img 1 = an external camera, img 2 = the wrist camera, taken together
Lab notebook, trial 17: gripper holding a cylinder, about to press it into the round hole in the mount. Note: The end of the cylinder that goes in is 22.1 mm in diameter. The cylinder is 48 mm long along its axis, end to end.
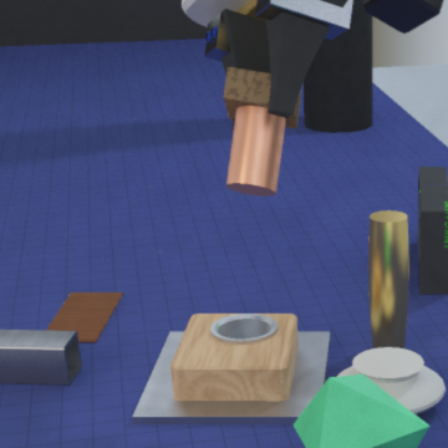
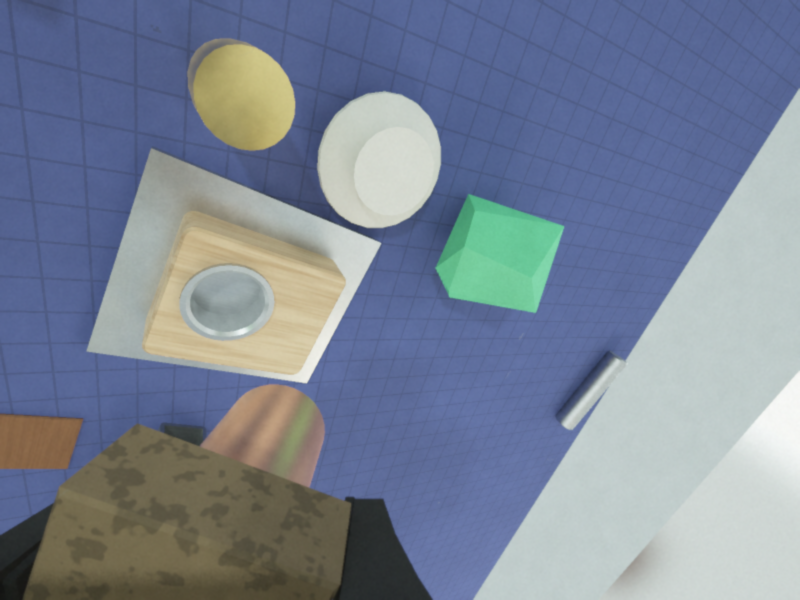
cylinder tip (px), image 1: [251, 189]
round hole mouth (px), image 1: [244, 326]
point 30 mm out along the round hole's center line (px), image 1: [240, 267]
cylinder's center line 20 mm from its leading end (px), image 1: [257, 145]
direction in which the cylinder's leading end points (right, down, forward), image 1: [-0.13, 0.99, -0.04]
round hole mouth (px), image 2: [229, 304]
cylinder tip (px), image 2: [276, 429]
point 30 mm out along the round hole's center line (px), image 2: [236, 355]
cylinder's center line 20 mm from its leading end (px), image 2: [245, 486]
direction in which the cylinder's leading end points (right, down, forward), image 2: [-0.02, -0.20, 0.98]
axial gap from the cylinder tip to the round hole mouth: 67 mm
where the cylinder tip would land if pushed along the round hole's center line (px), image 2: [245, 289]
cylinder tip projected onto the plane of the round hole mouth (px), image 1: [259, 329]

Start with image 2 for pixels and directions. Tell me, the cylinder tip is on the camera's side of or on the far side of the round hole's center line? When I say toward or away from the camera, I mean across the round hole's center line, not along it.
camera's side

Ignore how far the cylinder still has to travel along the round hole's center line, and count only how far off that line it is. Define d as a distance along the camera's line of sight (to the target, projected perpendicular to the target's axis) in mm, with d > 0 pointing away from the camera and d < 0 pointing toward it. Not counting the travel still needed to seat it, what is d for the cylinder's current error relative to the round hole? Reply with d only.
-5

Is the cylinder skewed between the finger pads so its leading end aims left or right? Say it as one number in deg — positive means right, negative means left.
0

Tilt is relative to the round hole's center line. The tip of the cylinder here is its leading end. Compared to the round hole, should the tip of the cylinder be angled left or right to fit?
Left.

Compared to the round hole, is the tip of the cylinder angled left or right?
Right.

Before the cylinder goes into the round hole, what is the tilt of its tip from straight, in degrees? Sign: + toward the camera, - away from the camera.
-22°

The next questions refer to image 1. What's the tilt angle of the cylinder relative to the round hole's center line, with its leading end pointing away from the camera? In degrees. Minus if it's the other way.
-29

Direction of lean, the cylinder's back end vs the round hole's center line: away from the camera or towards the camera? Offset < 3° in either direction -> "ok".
away

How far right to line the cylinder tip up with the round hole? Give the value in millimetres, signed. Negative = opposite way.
-7

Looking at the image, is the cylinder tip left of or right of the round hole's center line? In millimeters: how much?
7 mm right
